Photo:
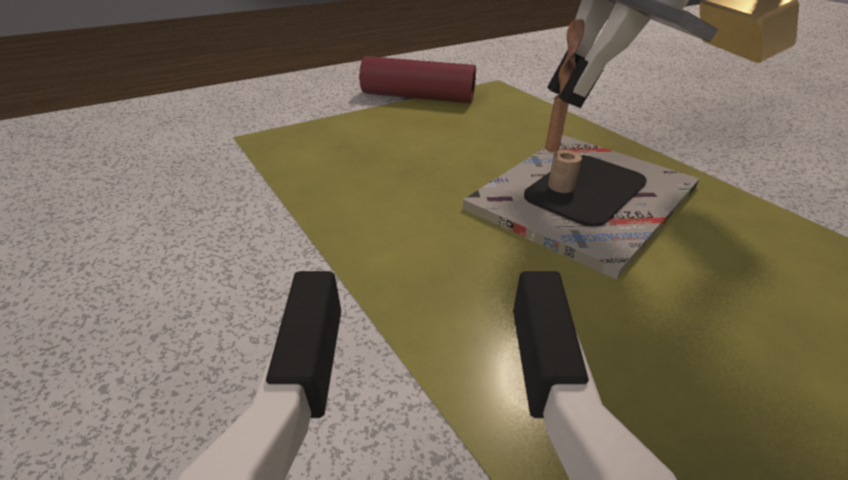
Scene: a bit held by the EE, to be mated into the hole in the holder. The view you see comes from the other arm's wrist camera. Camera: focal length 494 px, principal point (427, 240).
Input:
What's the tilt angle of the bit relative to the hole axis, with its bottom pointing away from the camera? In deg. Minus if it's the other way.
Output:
1.9
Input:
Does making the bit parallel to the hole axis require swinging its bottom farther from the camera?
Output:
no
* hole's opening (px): (567, 156)
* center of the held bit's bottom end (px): (551, 149)
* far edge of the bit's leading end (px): (552, 147)
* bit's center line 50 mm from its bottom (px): (567, 69)
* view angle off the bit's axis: 63.1°
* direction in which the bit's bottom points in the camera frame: [-0.02, 0.78, 0.62]
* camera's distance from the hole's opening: 32.1 cm
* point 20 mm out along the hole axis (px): (573, 125)
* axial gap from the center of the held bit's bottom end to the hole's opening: 1.8 mm
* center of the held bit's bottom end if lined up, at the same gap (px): (568, 153)
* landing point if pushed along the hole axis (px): (551, 152)
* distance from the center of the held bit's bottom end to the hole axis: 10.3 mm
